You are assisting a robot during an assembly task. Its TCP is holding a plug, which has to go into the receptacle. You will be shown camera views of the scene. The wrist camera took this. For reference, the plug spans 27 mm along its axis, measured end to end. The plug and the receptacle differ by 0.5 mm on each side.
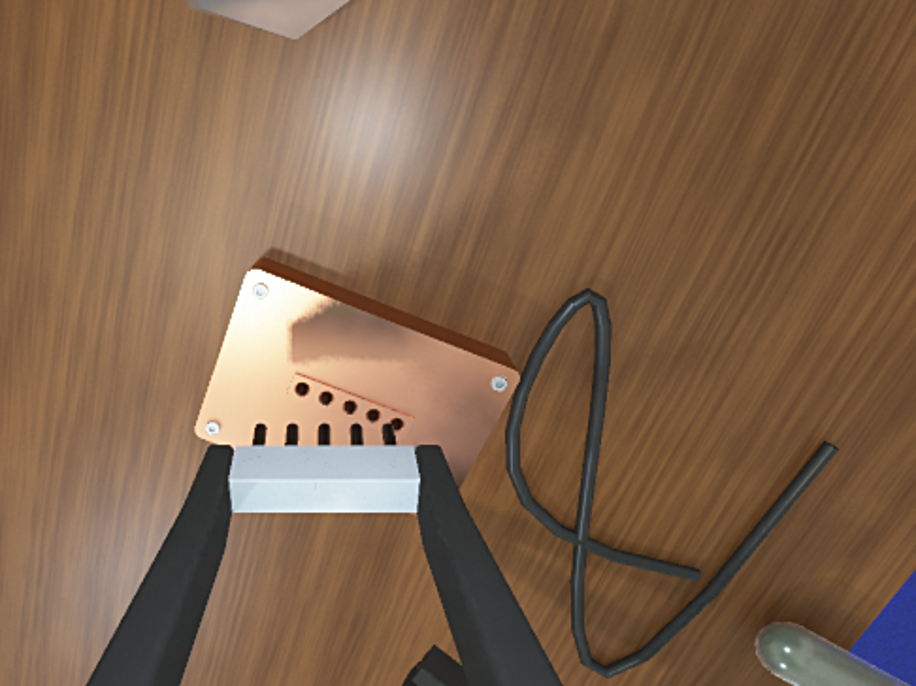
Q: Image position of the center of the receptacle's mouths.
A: [350, 407]
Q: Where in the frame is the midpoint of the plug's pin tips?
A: [324, 428]
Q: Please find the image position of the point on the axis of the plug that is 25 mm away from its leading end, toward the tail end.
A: [324, 490]
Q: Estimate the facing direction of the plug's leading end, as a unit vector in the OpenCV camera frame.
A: [0.00, -0.51, 0.86]
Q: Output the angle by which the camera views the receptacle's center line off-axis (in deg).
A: 25°
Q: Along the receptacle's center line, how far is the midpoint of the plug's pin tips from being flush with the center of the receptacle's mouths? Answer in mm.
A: 39.3 mm
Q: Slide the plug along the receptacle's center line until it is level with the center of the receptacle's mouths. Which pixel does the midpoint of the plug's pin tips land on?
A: [332, 370]
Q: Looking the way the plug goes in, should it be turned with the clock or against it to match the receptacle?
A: With it
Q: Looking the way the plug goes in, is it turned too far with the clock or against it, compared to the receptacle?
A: Against it
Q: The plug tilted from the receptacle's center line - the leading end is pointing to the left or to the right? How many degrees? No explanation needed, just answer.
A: left, 4°
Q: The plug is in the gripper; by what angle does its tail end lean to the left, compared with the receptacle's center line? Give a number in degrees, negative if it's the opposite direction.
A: -4
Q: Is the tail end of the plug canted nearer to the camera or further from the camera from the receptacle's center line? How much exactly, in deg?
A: further, 6°
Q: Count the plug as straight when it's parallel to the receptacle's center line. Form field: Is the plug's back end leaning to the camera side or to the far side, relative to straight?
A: The back end leans 6° to the far side.
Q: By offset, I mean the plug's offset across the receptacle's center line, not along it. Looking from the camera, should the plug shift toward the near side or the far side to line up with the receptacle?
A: Far side
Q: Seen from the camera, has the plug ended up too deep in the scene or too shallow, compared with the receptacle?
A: Too shallow
